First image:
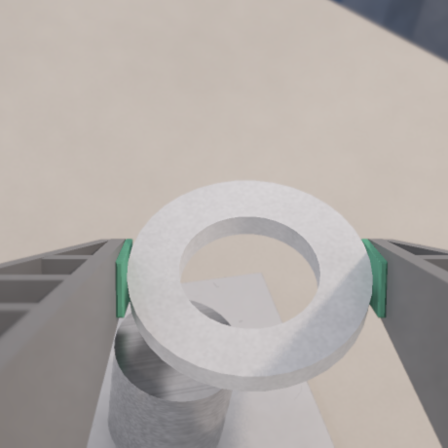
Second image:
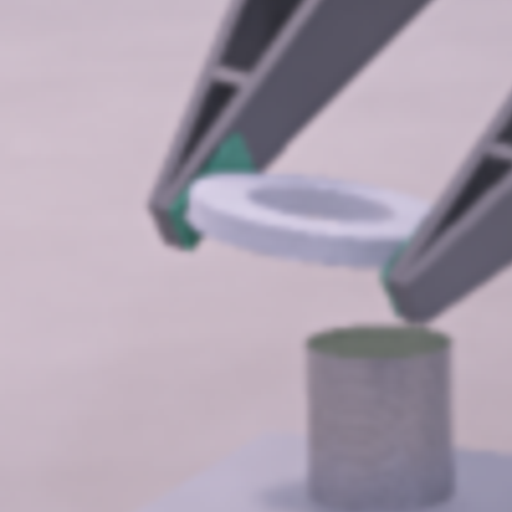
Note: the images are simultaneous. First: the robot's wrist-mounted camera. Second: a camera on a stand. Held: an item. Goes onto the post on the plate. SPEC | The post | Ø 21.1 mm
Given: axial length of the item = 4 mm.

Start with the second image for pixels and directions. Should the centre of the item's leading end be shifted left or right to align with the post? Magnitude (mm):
9 mm right
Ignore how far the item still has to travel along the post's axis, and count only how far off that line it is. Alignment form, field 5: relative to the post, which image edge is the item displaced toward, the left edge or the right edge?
Left edge
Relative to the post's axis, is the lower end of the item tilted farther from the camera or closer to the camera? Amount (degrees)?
1 deg farther
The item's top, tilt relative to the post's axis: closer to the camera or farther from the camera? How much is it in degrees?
1 deg closer
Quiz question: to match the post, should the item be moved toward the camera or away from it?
Toward it
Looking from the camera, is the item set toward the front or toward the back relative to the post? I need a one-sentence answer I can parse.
It is set toward the back.
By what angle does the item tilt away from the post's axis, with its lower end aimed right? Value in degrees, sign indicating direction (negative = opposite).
-8
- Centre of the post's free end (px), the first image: (177, 347)
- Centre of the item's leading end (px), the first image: (248, 287)
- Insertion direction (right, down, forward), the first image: [-0.13, 0.71, 0.69]
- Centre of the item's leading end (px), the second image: (317, 234)
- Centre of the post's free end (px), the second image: (378, 341)
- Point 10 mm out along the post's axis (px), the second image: (377, 272)
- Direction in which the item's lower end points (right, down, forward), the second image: [-0.13, 0.99, 0.11]
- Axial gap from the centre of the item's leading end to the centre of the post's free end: 15 mm
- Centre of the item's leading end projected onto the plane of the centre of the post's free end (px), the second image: (318, 335)
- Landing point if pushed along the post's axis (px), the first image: (234, 343)
